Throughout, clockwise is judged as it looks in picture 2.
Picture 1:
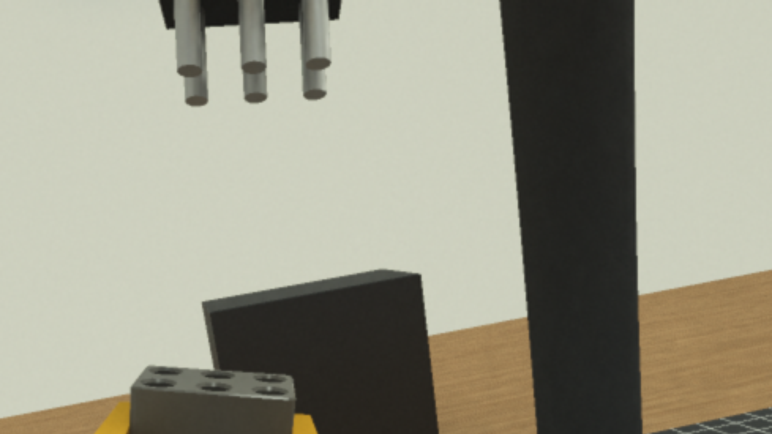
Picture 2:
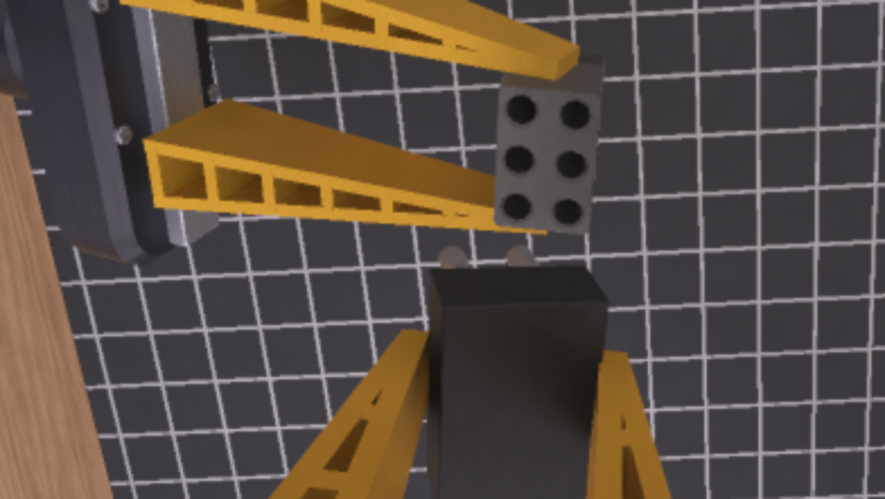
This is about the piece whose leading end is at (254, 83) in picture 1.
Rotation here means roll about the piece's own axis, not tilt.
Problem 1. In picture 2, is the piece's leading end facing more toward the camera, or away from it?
away
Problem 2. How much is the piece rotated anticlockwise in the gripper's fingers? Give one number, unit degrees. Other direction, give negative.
1.1
